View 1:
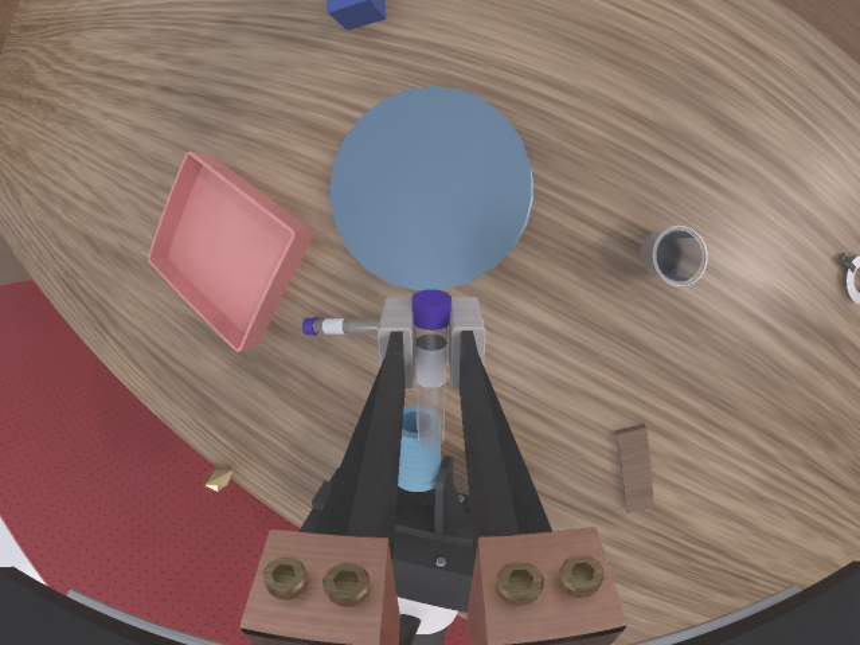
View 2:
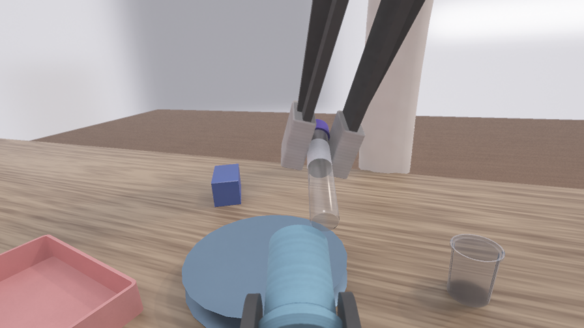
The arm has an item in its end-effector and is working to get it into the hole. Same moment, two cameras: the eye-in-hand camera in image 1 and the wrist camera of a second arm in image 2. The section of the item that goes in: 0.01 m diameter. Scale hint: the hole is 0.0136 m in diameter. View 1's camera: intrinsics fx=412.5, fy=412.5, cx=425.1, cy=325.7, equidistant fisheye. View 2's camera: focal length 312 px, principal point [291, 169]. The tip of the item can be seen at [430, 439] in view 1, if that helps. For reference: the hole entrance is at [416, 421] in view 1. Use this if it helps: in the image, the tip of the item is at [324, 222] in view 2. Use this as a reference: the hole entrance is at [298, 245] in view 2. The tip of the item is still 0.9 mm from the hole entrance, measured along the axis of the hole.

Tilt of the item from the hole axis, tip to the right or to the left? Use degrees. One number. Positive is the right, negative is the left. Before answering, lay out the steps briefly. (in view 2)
Tip at [324, 222]
50 mm back along its center line: [317, 141]
If it were straight, that would be at [315, 144]
The difference has a component of 2.1 px to the right
At about 2.17 px/mm, that's 2.1 / 2.17 = 1.0 mm
Its tail end leans asin(1.0 / 50) = 1° that way, so its tip points to the left
Answer: -1

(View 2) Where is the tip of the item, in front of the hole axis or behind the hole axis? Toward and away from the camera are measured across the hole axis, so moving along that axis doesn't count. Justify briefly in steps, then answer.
View 2: tip at [324, 222], hole at [298, 245]
View 1: tip at [430, 439], hole at [416, 421]
Let g be the gap along the axis, d the offset away from view 2's camera, and s the offset to the right in view 2
s ≈ 9.6 mm
In view 2 it looks 7.3 mm out along the axis: 0.76 g - 0.65 d + 0.04 s = 7.3
In view 1 it looks -7.4 mm out along the axis: 0.76 g + 0.61 d - 0.24 s = -7.4
Solving: g = 0.9 mm, d = -9.5 mm
Answer: in front

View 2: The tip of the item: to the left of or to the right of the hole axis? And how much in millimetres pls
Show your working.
Tip at [324, 222], hole at [298, 245]
Gap along the axis ≈ 0.9 mm
Pushed straight in, it lands at [325, 224]
Its miss has a component of 28.1 px to the right
Scale that way ≈ 2.94 px/mm
Offset = 28.1 / 2.94 = 9.6 mm
Answer: right, 9.6 mm

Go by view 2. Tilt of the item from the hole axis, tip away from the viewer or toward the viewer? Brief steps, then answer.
Tip at [324, 222]
50 mm back along its center line: [317, 141]
If it were straight, that would be at [315, 144]
The difference has a component of 3.0 px toward the viewer
At about 1.86 px/mm, that's 3.0 / 1.86 = 1.6 mm
Its tail end leans asin(1.6 / 50) = 2° that way, so its tip points away from the viewer
Answer: away
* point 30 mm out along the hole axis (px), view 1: [414, 359]
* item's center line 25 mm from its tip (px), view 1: [431, 389]
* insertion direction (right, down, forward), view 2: [0.00, 0.58, -0.81]
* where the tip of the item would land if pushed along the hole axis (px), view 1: [430, 441]
